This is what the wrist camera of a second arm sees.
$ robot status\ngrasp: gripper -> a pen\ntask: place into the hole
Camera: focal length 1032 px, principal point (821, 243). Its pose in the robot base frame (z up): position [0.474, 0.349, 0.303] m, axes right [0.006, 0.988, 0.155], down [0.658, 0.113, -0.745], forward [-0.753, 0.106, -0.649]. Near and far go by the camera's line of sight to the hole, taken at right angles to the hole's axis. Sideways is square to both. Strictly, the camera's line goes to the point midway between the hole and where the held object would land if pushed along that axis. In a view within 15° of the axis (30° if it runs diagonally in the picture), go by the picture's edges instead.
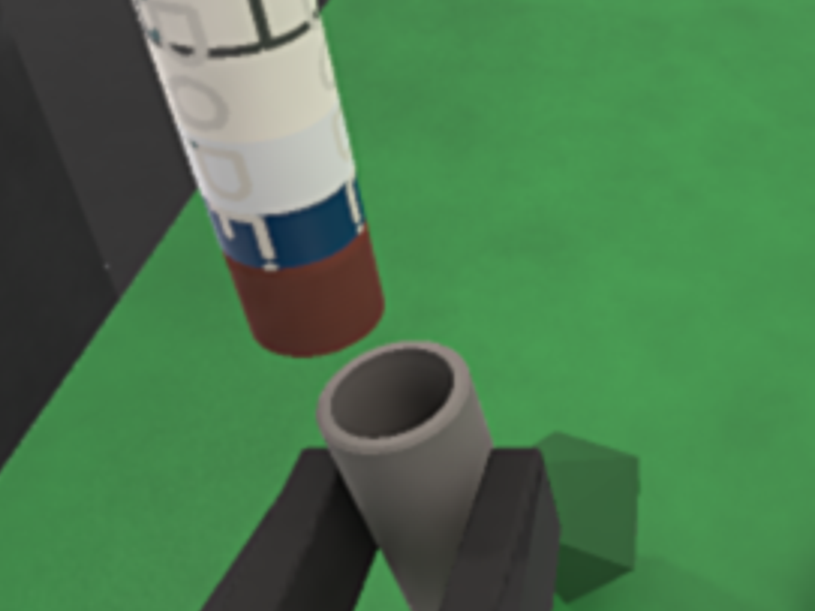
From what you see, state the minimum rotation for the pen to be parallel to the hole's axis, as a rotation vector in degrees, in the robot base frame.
[6, 1, 0]
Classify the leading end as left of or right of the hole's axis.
Left
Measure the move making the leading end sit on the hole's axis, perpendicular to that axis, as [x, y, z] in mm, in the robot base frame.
[-5.7, -0.5, -0.1]
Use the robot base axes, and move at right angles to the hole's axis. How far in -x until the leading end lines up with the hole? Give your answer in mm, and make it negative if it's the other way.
6
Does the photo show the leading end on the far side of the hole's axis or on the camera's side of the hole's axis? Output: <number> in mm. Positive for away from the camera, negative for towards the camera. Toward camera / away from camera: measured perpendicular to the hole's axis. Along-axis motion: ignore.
-5
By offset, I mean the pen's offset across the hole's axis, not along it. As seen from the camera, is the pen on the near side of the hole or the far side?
near
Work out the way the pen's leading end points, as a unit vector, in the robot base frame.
[0.01, 0.05, -1.00]
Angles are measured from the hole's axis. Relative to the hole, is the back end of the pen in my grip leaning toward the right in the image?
Yes
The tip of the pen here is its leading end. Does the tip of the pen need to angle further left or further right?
Further right
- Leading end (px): (321, 322)
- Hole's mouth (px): (393, 391)
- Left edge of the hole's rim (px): (332, 417)
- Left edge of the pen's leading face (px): (270, 338)
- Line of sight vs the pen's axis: 47 deg
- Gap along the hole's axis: 14 mm
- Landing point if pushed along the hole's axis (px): (377, 445)
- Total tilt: 6 deg
